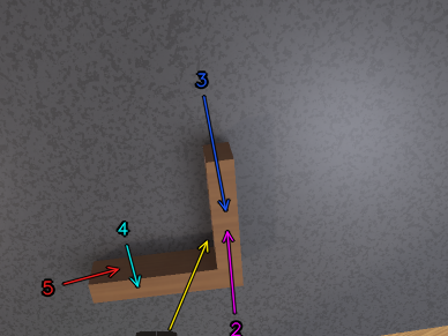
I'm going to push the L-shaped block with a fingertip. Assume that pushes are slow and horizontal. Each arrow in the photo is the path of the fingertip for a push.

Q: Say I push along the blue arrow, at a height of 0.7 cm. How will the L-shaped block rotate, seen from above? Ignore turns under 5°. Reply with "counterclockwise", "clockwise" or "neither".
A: clockwise
